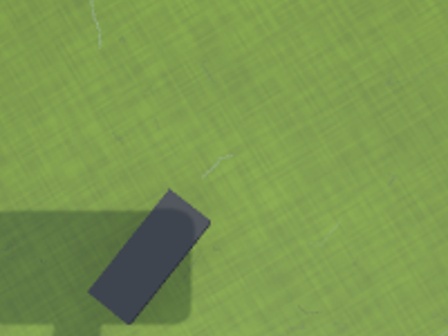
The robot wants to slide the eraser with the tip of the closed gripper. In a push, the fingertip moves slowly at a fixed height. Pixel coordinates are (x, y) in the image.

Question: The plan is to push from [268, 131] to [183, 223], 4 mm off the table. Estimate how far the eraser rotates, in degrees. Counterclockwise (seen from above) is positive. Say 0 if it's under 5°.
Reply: 0
